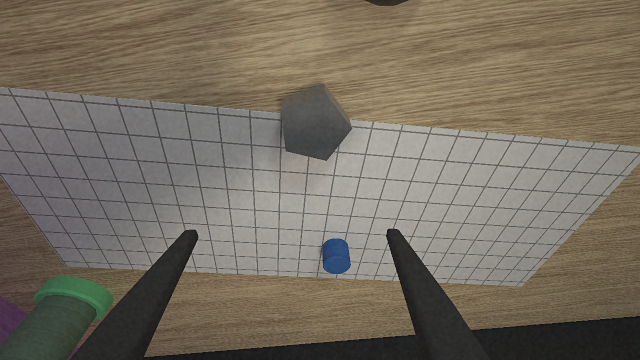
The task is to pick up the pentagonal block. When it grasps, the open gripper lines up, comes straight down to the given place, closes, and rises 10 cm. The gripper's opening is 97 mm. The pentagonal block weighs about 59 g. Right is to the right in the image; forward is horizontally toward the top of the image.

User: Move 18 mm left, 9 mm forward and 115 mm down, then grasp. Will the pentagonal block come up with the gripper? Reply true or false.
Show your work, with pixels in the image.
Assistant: Open fingertips: (222, 125) and (336, 126)
Their height above the table: 20 mm
Way in: a finger hits the pentagonal block at (340, 133).
Answer: false

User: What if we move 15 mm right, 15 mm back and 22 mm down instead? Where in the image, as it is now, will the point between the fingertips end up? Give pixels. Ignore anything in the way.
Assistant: (320, 223)

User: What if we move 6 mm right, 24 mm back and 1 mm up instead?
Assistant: (307, 264)
